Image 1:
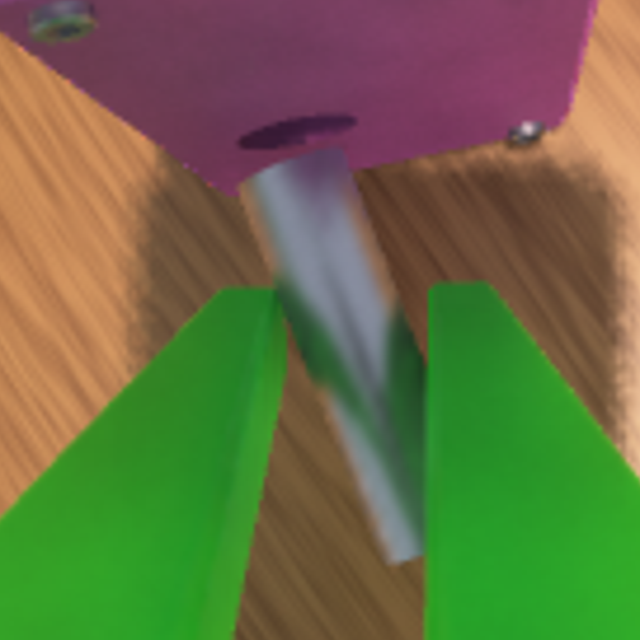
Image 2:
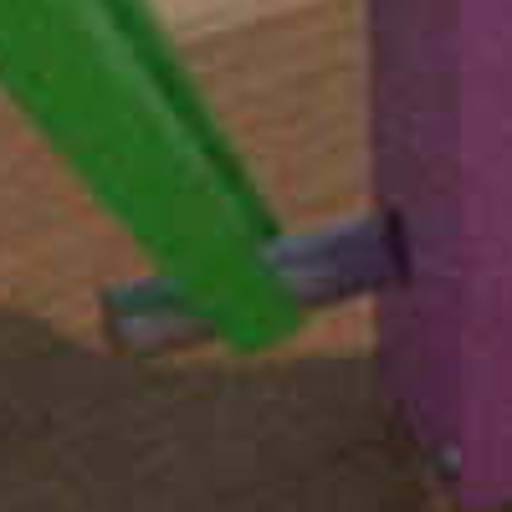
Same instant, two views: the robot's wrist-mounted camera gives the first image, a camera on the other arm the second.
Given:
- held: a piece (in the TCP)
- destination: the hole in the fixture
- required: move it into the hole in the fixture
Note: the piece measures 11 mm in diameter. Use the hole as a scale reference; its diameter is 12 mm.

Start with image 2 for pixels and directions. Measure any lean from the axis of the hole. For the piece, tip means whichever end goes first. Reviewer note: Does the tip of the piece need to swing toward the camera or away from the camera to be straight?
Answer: The tip needs to swing 7° toward the camera.

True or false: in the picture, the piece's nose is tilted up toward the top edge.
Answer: True

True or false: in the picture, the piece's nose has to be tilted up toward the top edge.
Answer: False

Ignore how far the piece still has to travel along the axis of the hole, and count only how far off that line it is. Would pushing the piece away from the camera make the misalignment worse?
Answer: Yes

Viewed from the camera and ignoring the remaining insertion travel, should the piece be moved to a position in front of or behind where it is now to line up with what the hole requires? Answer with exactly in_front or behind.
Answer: in_front
